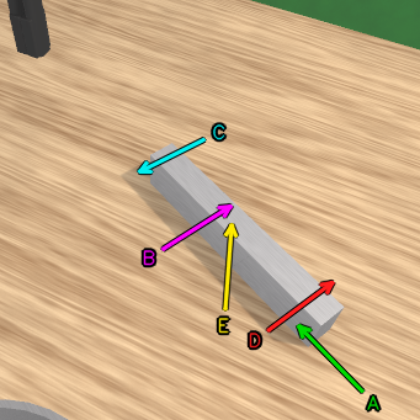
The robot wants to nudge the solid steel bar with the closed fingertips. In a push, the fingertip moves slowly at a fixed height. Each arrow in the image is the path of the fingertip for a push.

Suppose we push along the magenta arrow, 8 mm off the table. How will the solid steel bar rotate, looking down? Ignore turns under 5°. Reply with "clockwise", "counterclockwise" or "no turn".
clockwise
